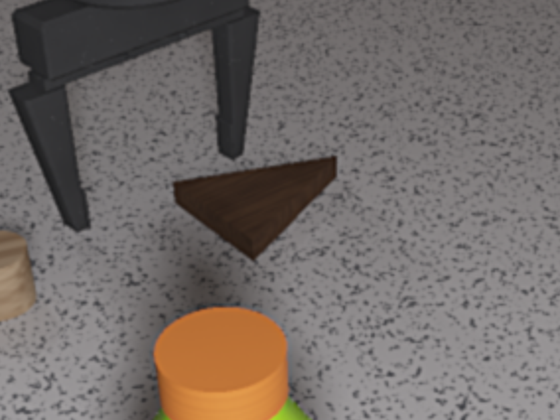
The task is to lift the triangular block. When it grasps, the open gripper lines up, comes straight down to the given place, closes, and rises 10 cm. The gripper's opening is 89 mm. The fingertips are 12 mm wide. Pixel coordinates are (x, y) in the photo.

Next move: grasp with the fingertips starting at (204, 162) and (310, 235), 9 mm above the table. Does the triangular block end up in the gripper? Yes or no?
Yes
